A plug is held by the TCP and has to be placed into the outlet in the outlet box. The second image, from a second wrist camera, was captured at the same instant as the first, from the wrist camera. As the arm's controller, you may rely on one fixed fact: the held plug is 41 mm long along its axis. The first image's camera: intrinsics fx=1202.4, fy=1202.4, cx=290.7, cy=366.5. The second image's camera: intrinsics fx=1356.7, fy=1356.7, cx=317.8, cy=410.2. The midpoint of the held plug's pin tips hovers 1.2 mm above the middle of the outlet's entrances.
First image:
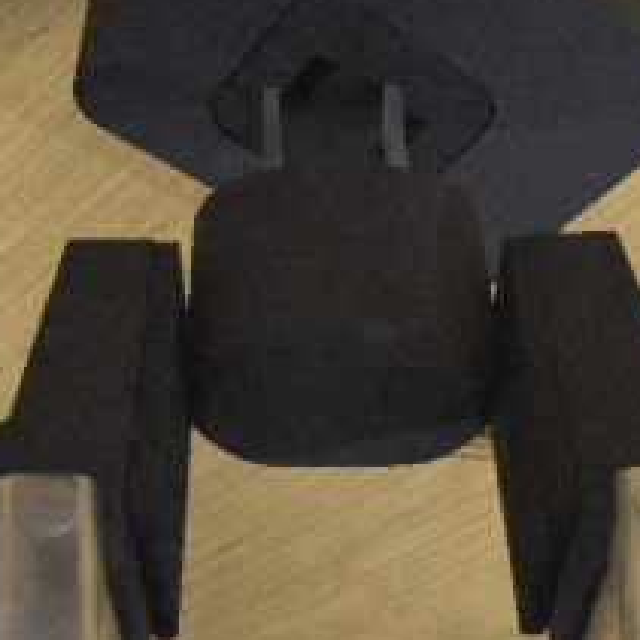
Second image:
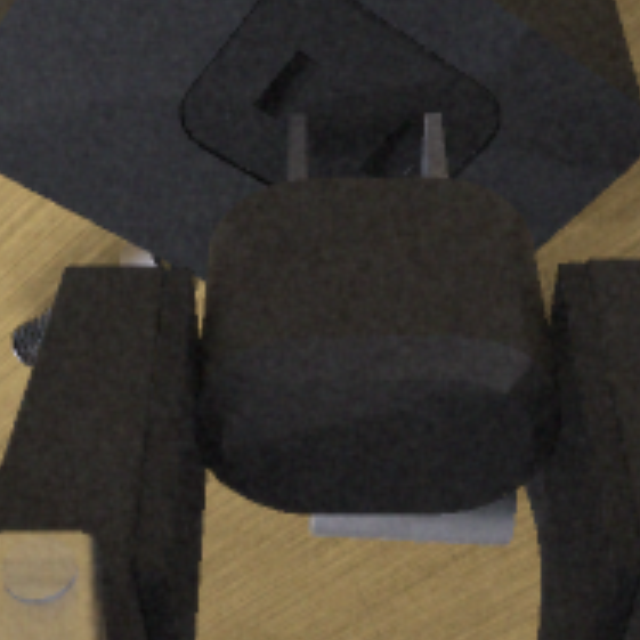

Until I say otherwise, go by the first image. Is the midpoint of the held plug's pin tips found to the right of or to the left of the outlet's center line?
Left

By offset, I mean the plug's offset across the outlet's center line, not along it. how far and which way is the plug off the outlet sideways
2.2 mm left

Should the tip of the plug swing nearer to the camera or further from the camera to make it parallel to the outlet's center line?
Further

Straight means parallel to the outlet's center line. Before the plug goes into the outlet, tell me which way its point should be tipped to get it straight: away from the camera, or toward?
Away

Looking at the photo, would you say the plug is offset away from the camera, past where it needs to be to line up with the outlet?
No

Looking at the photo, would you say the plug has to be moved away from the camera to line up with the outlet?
Yes

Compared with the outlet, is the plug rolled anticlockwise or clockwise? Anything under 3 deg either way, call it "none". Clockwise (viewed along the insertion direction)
Anticlockwise

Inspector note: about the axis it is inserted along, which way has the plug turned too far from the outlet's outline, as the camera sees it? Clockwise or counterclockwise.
counterclockwise
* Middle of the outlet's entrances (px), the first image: (352, 112)
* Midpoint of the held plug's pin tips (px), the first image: (331, 107)
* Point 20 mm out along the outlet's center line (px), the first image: (360, 239)
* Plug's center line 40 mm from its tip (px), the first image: (343, 410)
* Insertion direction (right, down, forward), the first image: [0.00, -0.76, 0.65]
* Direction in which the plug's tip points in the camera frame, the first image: [0.00, -0.79, 0.62]
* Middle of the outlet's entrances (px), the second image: (340, 118)
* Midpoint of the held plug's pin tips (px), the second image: (364, 139)
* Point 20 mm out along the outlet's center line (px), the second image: (343, 257)
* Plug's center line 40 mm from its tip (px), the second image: (377, 441)
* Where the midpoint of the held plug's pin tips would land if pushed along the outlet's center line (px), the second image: (364, 131)
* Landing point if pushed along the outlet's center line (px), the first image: (331, 100)

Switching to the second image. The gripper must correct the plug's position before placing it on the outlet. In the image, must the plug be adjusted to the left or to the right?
To the left

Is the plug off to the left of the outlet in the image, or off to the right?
It's off to the right.
